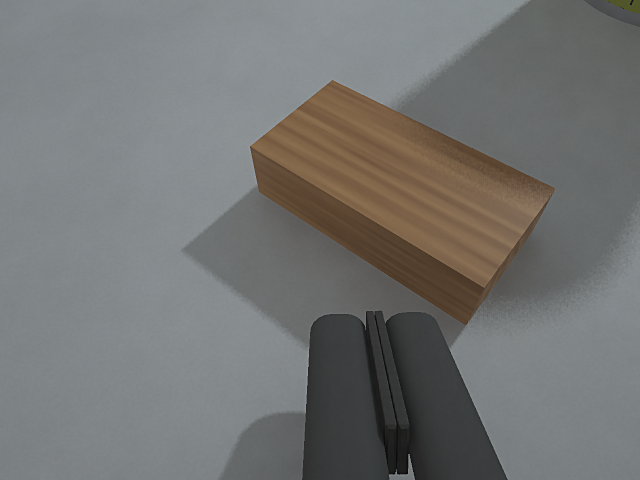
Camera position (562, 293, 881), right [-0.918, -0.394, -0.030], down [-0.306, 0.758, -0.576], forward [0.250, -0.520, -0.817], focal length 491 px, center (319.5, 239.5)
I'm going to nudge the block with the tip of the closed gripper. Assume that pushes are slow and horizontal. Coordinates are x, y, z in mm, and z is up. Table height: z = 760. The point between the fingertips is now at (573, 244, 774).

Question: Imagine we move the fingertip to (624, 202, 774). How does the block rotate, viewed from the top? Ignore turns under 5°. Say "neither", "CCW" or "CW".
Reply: CW
